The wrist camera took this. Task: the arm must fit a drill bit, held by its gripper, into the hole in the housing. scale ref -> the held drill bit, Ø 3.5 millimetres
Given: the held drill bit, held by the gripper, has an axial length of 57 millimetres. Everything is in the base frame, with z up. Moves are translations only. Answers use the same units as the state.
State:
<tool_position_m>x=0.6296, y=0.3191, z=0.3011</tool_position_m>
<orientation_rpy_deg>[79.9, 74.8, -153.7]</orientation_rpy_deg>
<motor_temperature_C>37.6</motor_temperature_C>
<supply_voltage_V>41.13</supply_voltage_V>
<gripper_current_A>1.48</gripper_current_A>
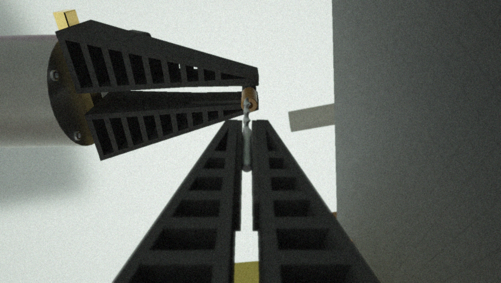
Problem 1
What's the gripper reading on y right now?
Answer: 0.3191

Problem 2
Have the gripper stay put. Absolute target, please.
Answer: x=0.6296, y=0.3191, z=0.3011
